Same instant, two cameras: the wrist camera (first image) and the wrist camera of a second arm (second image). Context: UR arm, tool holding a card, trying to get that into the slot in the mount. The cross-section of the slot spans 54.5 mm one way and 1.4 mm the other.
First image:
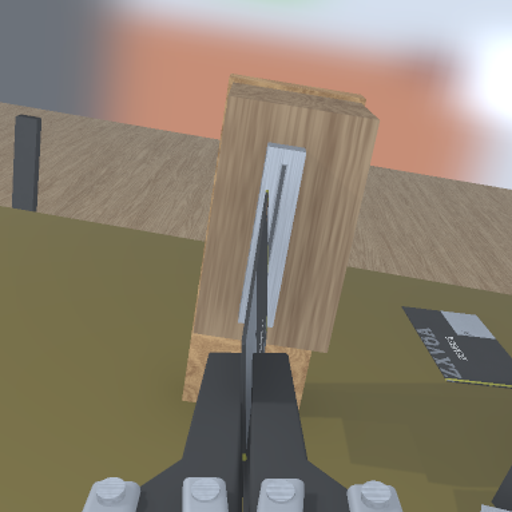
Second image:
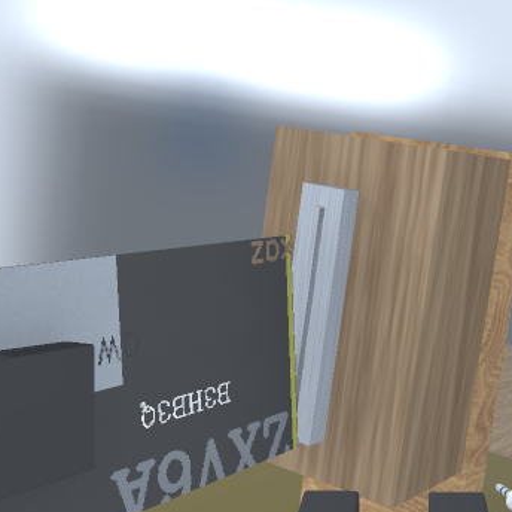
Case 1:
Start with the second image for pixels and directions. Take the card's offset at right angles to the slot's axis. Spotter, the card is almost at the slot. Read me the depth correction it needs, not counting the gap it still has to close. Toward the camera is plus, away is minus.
+3 mm
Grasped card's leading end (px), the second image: (293, 341)
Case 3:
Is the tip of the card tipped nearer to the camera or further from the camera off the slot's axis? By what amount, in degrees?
Nearer, 4°
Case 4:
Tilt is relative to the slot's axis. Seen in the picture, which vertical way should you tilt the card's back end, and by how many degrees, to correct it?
Up, 3°
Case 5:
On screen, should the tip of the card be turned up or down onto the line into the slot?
down
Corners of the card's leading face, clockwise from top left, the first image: (265, 193), (268, 193), (267, 327), (264, 327)
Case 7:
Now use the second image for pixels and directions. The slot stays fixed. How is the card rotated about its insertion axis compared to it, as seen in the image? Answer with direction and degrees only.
counterclockwise 9 degrees
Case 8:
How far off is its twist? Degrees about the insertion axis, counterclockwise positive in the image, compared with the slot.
+9
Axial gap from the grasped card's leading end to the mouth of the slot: 3 mm
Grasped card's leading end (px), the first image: (266, 263)
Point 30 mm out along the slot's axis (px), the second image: (229, 325)
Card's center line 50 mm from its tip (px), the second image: (138, 382)
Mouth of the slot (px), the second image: (306, 314)
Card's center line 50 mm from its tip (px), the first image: (256, 350)
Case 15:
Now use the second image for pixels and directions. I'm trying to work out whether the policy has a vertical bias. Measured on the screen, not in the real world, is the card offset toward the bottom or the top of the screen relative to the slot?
Bottom
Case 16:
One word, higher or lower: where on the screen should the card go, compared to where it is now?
higher
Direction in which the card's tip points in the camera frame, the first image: [0.08, -0.36, 0.93]
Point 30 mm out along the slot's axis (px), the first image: (272, 278)
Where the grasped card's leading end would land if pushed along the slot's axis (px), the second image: (301, 340)
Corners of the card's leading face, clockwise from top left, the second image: (288, 240), (291, 240), (298, 441), (295, 440)
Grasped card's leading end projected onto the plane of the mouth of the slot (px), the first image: (266, 259)
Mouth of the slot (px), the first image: (270, 241)
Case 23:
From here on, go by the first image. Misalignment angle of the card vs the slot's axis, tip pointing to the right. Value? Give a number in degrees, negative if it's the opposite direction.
+4
